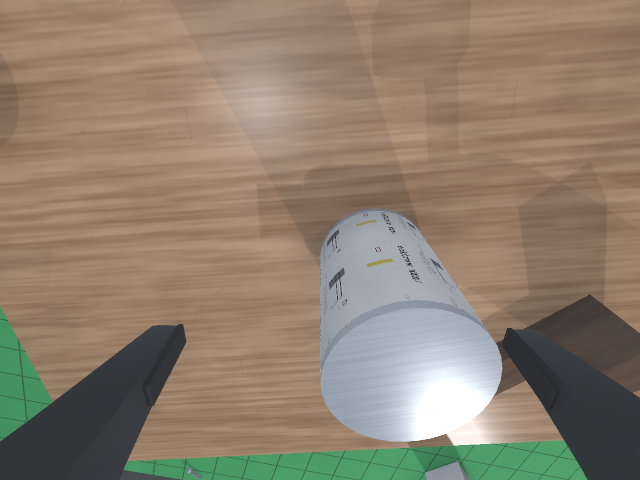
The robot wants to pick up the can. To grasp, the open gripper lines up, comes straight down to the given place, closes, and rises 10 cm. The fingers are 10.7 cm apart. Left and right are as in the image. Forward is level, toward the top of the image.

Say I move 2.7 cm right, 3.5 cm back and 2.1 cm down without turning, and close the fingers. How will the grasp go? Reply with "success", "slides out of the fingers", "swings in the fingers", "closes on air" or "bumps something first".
success

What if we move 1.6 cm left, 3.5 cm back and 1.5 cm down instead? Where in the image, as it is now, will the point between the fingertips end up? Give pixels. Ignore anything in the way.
(302, 376)

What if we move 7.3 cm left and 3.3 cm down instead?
(166, 282)

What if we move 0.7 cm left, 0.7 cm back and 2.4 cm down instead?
(323, 310)

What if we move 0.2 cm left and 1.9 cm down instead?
(337, 301)
